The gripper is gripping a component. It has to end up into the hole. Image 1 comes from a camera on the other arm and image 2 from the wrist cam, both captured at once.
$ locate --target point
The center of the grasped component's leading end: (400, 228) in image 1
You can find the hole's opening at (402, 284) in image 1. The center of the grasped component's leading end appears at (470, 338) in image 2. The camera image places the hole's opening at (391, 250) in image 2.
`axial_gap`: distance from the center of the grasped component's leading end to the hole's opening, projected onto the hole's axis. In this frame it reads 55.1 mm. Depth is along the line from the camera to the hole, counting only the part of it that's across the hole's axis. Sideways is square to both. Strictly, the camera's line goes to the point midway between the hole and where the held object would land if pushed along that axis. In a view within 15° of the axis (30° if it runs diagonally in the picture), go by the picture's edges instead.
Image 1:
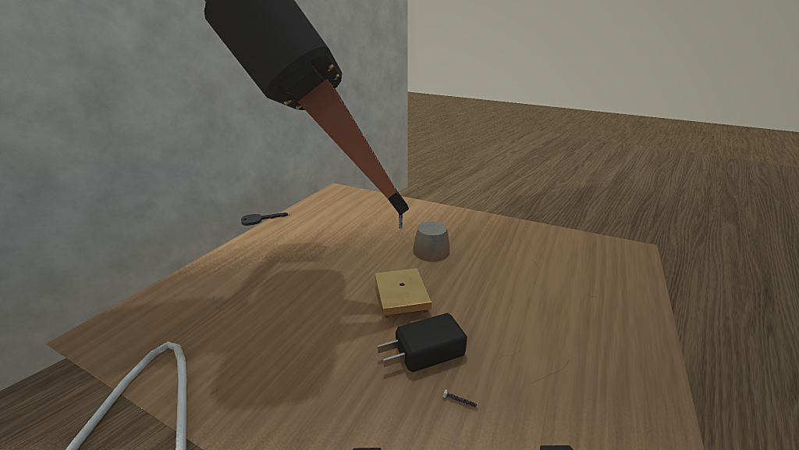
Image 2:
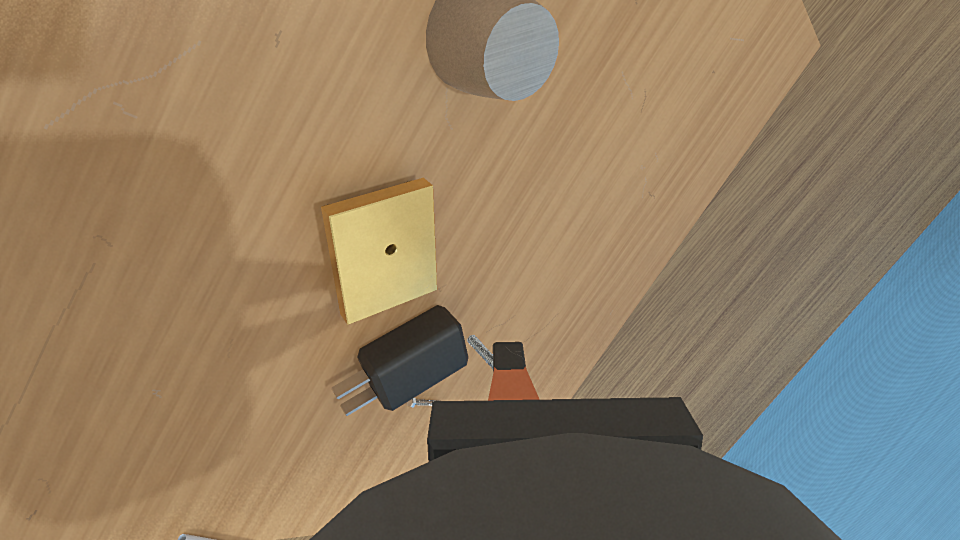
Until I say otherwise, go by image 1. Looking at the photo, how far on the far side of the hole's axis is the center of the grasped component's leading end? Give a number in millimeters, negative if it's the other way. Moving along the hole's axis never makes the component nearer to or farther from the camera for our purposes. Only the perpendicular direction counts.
0
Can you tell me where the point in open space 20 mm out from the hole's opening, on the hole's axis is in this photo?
(401, 264)
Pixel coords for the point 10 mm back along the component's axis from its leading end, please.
(400, 216)
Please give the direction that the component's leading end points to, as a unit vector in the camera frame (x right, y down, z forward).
[0.01, 0.88, 0.47]
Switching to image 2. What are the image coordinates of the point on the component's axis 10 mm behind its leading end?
(489, 358)
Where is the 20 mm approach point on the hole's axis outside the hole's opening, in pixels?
(417, 278)
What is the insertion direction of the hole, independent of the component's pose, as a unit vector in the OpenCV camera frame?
[-0.55, -0.51, 0.66]
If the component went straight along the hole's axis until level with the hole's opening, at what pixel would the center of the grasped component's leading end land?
(389, 250)
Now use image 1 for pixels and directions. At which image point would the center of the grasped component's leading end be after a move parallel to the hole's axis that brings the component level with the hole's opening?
(401, 284)
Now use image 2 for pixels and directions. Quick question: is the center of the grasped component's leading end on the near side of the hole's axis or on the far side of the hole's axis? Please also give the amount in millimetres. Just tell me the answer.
0 mm
